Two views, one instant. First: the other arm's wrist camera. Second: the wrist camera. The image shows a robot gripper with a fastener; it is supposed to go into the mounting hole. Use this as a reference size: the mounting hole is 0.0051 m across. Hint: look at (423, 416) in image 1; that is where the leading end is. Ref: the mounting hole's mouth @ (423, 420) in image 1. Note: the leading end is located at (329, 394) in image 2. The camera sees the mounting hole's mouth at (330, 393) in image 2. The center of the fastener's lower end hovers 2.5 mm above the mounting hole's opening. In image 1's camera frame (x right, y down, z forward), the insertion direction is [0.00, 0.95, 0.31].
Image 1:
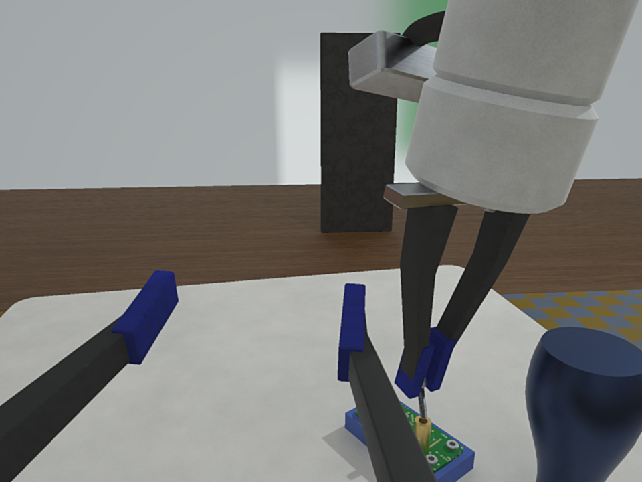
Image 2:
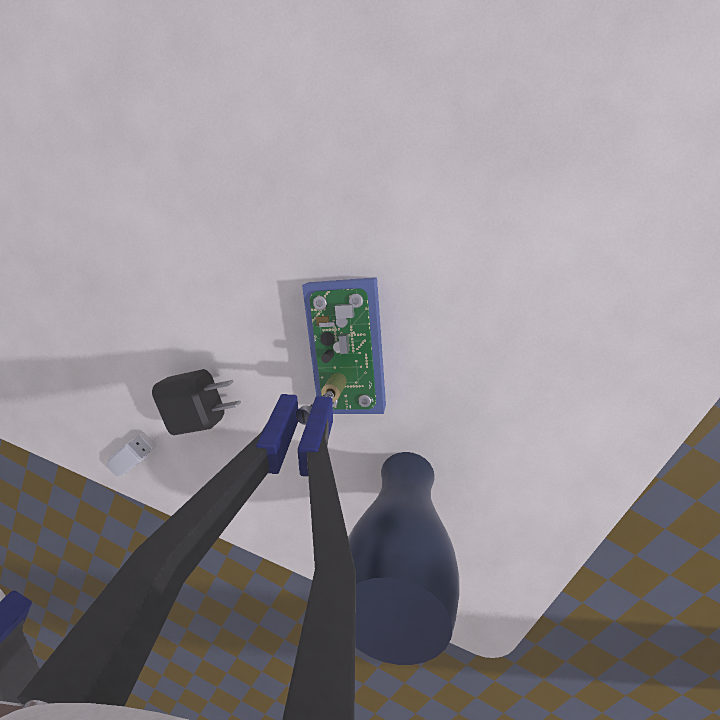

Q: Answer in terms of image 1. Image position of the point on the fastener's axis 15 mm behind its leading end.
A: (421, 394)
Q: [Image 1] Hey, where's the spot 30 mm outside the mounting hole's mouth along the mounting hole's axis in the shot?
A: (426, 373)
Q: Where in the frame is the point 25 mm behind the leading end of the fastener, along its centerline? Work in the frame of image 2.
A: (304, 415)
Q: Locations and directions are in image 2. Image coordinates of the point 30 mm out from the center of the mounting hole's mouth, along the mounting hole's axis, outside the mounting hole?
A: (312, 421)
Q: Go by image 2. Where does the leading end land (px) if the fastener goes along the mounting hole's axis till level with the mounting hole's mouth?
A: (331, 392)
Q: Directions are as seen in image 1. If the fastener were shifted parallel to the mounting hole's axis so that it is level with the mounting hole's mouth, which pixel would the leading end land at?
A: (423, 420)
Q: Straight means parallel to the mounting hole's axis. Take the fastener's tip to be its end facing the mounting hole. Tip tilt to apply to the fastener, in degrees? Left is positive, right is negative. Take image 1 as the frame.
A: +8.2°
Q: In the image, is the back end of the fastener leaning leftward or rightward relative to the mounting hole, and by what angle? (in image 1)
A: Leftward, 8.2°
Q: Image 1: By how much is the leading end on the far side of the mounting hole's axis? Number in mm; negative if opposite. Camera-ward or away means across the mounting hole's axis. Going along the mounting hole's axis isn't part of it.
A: 0.4
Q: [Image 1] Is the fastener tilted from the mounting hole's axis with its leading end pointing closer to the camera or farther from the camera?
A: farther
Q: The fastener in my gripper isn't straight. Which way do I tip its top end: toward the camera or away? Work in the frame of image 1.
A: Away from the camera.
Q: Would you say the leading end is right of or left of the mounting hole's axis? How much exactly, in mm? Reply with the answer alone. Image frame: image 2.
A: right, 0.4 mm
